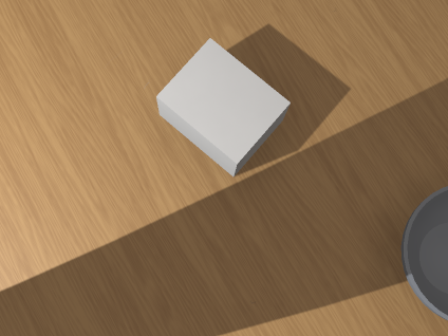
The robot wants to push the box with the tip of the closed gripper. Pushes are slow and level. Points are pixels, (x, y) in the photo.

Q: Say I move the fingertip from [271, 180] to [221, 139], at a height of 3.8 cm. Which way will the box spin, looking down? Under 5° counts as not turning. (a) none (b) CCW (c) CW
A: c
